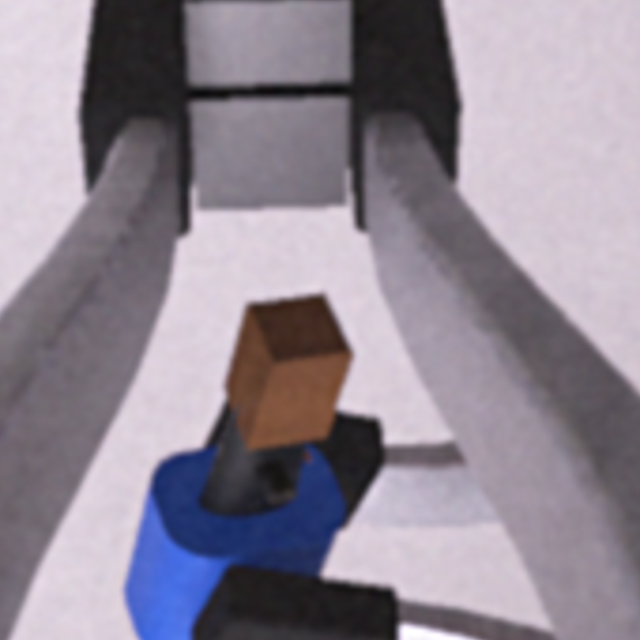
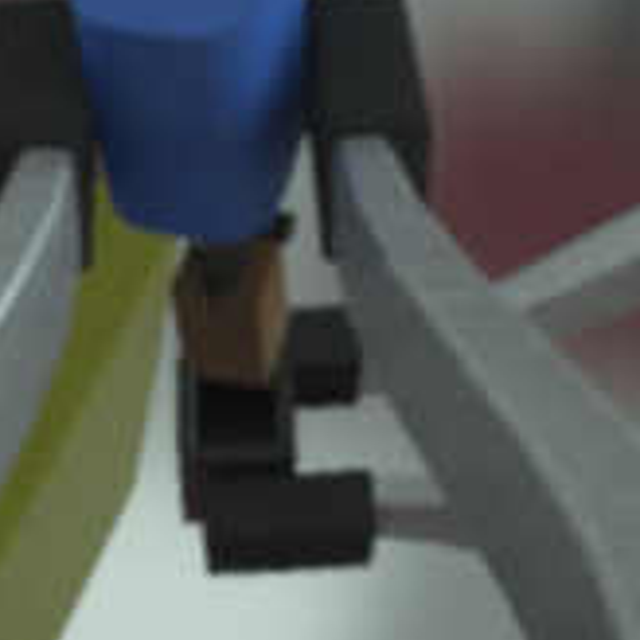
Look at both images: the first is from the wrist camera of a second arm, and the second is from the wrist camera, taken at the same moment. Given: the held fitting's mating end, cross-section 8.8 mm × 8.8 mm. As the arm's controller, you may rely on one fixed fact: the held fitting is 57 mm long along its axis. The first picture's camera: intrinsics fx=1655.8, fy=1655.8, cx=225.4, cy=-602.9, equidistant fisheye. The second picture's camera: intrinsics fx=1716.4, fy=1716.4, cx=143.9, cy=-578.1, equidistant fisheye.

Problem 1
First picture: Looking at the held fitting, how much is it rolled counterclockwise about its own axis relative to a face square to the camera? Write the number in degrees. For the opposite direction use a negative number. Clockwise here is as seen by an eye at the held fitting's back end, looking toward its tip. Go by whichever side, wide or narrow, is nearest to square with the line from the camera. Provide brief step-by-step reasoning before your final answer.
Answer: Across its tip, its midline runs from [261, 332] to [339, 321]
Square to the camera, that would run from [260, 316] to [340, 337]
So it's rolled about 31° clockwise
Answer: -31

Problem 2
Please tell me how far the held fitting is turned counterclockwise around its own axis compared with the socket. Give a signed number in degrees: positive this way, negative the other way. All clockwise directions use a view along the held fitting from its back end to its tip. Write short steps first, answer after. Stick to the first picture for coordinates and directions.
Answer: Across its tip, its midline runs from [261, 332] to [339, 321]
Matched to the socket, that would run from [259, 322] to [341, 330]
So it's rolled about 18° clockwise
Answer: -18

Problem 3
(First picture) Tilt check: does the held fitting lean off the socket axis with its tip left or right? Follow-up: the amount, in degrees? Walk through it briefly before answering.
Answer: Tip at [300, 326]
30 mm back along its center line: [250, 488]
If it were straight, that would be at [301, 502]
The difference has a component of 51.2 px left
At about 9.07 px/mm, that's 51.2 / 9.07 = 5.6 mm
Its back end leans asin(5.6 / 30) = 11° that way, so its tip points right
Answer: Right, 11°

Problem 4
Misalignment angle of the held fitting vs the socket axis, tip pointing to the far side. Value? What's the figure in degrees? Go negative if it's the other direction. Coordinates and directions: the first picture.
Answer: -4

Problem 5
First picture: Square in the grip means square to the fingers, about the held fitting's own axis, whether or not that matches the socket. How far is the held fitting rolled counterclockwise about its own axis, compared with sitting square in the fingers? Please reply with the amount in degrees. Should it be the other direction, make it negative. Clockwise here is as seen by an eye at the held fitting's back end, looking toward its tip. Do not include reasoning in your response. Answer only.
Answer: -18

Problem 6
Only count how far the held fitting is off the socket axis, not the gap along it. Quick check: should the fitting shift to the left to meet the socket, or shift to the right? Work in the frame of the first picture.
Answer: It should shift to the left.
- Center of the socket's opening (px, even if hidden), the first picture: [271, 162]
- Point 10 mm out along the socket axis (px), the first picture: [272, 238]
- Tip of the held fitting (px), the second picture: [237, 348]
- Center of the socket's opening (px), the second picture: [235, 407]
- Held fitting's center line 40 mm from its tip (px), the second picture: [203, 88]
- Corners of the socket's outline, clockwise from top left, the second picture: [192, 372], [274, 369], [278, 441], [194, 445]
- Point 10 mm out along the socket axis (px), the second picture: [235, 373]
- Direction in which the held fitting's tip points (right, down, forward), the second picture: [0.11, 0.91, 0.40]
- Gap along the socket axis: 22.6 mm
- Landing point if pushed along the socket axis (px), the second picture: [237, 426]
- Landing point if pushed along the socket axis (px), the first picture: [298, 162]
